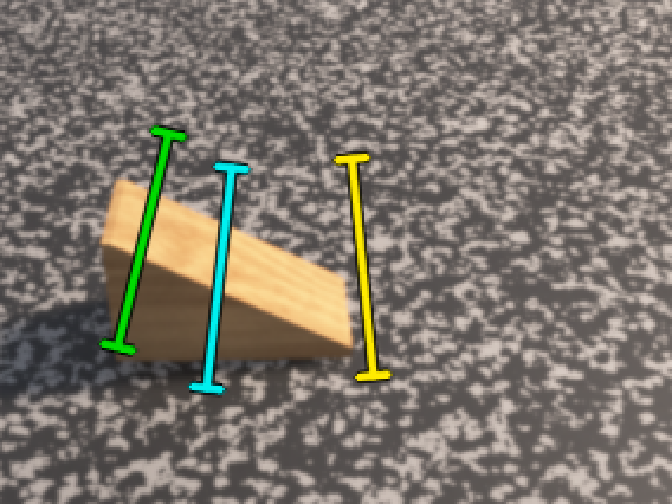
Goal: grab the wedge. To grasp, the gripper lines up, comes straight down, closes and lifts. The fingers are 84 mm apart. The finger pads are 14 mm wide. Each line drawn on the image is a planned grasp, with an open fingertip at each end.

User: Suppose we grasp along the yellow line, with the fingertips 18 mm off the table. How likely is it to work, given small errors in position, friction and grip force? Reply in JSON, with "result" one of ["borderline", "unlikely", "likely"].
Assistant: {"result": "unlikely"}
